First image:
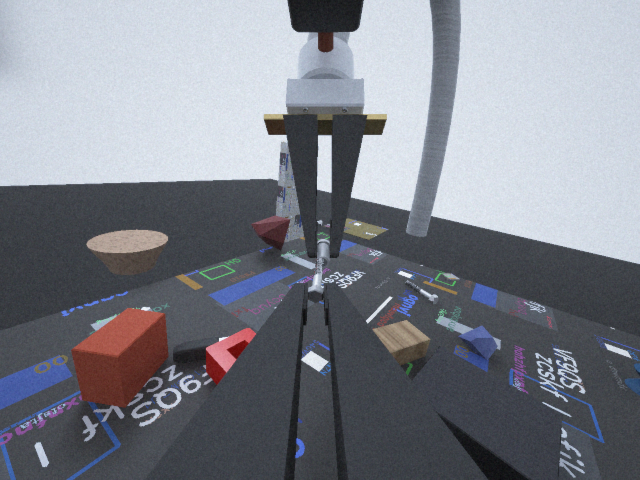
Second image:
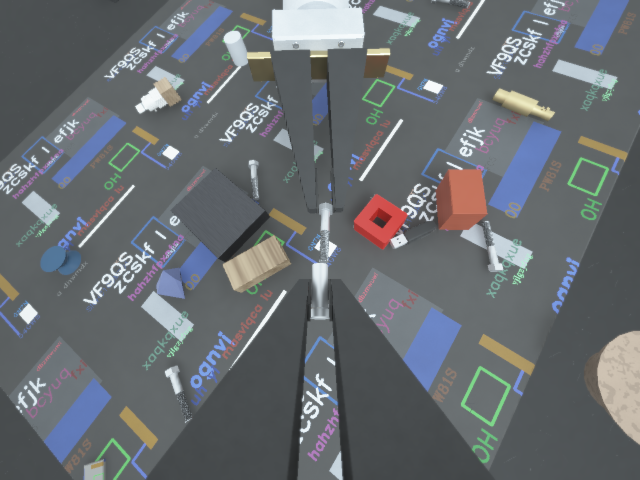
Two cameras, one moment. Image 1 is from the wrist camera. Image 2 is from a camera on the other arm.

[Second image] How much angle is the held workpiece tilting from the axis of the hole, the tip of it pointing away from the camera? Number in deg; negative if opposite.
-5

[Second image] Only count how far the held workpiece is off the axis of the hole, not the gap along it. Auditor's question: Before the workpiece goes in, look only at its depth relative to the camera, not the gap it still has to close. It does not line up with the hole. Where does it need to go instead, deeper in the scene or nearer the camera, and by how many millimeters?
Deeper in the scene, 1.8 mm

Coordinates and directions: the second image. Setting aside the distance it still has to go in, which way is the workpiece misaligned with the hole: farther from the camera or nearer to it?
Nearer

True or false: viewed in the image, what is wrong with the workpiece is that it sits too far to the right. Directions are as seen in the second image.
True
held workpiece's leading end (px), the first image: (319, 261)
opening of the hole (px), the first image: (322, 262)
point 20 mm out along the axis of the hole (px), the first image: (322, 275)
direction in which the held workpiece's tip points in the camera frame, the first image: [0.07, -0.45, 0.89]
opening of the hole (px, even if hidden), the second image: (320, 265)
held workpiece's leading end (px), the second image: (323, 262)
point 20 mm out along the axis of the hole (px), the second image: (320, 235)
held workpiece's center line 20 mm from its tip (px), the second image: (324, 233)
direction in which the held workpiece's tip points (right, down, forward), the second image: [-0.04, 0.90, -0.43]
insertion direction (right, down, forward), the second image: [0.00, 0.94, -0.35]
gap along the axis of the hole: 1.5 mm
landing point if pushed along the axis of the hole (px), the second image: (323, 264)
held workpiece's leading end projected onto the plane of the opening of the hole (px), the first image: (319, 260)

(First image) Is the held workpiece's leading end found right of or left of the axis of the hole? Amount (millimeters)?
2.4 mm left

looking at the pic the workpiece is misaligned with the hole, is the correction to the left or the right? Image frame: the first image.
to the right
